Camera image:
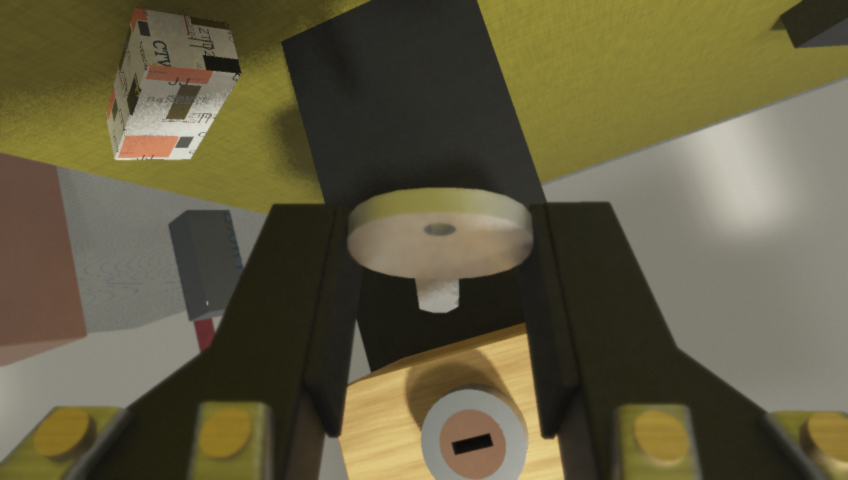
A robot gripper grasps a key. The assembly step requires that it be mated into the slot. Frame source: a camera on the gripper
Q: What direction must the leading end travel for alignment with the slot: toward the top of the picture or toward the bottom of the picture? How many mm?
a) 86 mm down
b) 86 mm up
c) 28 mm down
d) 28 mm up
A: c
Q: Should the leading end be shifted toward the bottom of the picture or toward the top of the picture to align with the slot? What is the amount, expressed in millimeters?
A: 28 mm down
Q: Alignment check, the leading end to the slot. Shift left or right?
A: Right
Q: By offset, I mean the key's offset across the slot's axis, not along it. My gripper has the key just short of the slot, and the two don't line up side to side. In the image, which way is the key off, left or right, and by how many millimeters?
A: Left, 5 mm
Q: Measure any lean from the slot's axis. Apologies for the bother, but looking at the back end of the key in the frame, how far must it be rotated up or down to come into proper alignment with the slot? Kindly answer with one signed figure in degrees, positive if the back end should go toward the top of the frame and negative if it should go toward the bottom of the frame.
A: -16.9°
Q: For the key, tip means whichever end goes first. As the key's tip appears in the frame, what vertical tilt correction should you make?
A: Tip tilted up
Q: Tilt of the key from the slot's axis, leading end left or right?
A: Left
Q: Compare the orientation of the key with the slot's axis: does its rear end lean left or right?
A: Right
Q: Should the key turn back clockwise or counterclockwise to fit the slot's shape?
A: counterclockwise
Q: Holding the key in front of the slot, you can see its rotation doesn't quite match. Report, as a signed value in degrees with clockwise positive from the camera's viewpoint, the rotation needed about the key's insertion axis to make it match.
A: -15.2 degrees
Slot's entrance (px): (472, 444)
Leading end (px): (439, 307)
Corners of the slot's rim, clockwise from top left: (451, 442), (489, 432), (493, 446), (454, 455)
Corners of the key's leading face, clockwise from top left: (434, 302), (445, 302), (445, 312), (434, 312)
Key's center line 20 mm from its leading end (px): (439, 277)
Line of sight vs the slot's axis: 19.0°
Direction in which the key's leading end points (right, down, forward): [0.03, 0.38, 0.93]
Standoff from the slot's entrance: 6 mm
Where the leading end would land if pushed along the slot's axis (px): (445, 306)
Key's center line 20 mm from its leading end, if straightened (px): (413, 312)
